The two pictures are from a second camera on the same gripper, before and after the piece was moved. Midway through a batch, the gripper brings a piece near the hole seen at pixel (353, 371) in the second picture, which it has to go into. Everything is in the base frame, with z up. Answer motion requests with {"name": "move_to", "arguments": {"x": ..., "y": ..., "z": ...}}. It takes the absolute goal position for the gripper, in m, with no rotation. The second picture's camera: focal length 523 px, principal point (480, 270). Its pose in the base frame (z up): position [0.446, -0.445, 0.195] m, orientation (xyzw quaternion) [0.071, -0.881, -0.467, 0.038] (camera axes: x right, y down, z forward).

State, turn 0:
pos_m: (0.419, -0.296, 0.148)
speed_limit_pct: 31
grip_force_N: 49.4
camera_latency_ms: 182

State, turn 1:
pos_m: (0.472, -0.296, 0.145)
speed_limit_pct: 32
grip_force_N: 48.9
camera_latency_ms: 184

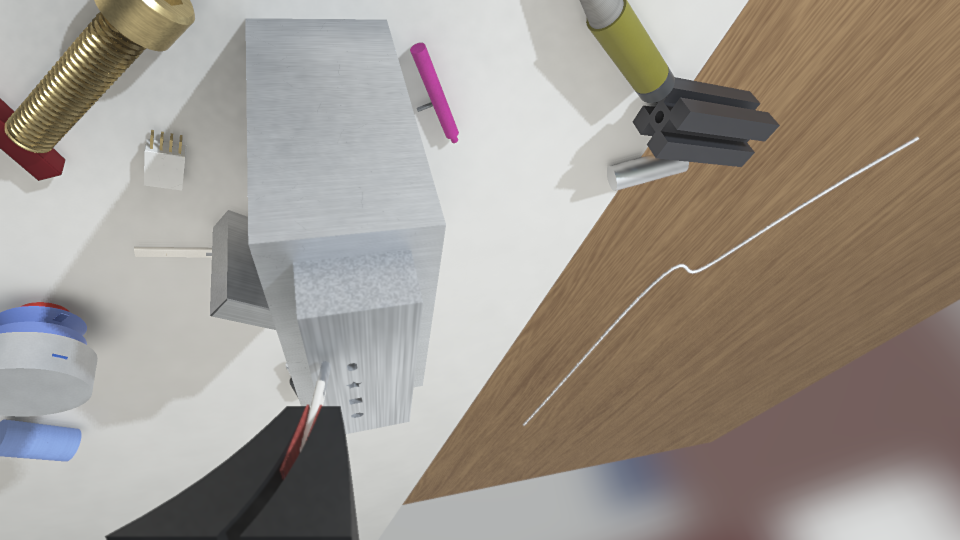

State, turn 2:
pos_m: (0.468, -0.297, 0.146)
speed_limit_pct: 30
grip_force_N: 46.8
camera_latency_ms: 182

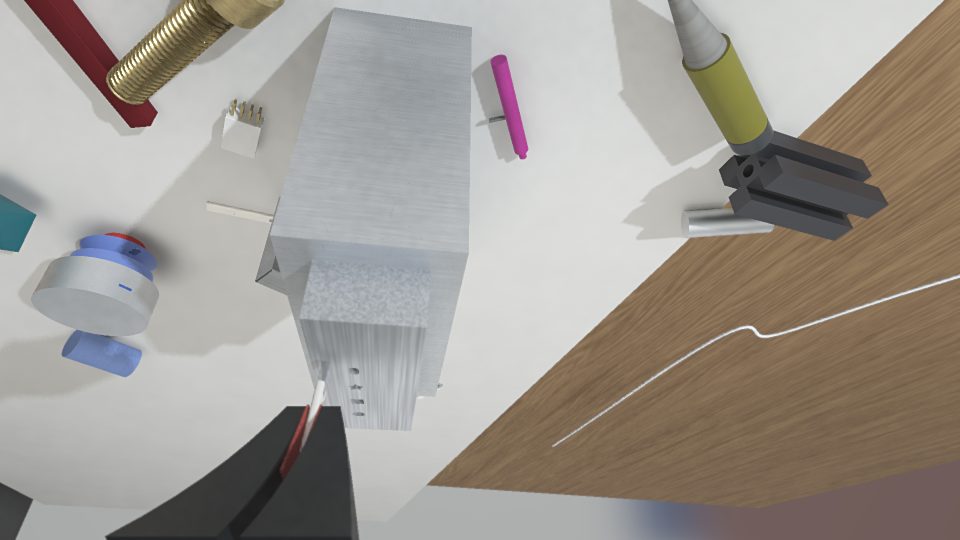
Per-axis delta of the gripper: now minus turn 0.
(0.049, -0.001, -0.002)

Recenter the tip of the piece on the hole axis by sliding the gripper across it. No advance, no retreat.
{"name": "move_to", "arguments": {"x": 0.461, "y": -0.289, "z": 0.146}}

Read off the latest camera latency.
182 ms

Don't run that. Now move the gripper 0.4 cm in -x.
{"name": "move_to", "arguments": {"x": 0.464, "y": -0.297, "z": 0.146}}
